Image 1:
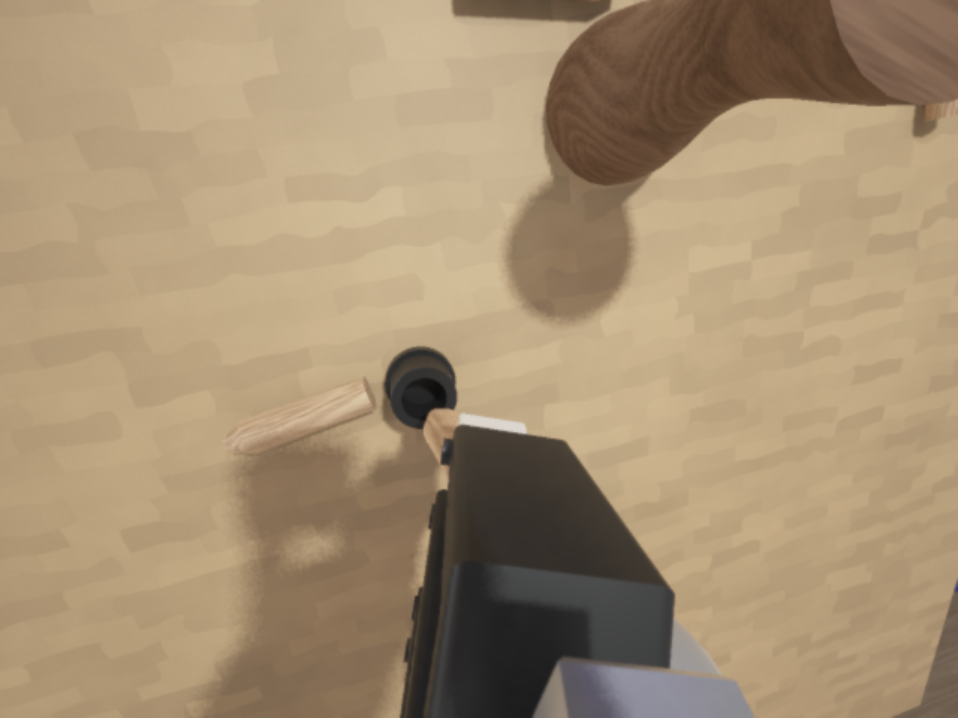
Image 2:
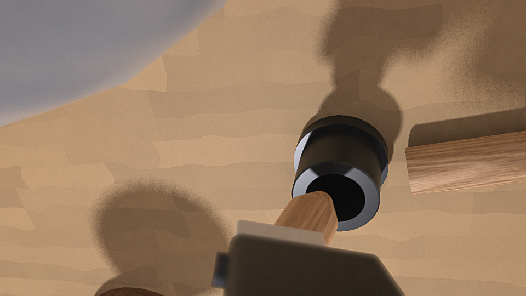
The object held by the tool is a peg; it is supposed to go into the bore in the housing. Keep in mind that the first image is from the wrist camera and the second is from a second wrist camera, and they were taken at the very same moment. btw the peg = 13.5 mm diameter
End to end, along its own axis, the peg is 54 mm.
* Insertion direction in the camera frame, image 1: [-0.21, -0.28, 0.94]
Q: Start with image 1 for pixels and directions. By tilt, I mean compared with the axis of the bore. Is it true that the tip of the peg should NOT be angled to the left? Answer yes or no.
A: yes
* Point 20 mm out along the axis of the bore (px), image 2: [327, 249]
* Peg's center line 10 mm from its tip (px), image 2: [308, 222]
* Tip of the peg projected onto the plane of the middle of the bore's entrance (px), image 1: [433, 408]
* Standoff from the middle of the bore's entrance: 6.9 mm
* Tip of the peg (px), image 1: [435, 416]
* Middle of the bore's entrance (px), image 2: [335, 198]
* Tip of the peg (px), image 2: [321, 201]
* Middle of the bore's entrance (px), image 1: [424, 399]
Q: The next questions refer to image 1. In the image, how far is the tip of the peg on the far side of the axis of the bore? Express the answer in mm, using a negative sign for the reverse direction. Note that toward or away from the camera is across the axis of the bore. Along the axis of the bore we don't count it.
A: 4.5
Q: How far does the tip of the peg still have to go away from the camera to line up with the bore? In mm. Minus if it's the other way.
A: -4.5
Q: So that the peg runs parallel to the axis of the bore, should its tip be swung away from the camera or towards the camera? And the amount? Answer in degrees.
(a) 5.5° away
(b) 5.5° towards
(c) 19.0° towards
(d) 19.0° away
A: a
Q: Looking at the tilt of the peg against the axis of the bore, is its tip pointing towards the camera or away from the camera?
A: Towards
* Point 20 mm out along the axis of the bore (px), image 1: [429, 423]
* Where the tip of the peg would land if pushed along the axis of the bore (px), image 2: [324, 185]
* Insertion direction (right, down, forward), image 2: [0.21, -0.53, 0.82]
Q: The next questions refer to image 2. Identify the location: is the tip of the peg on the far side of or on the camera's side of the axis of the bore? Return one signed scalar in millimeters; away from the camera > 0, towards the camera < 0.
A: -3.7
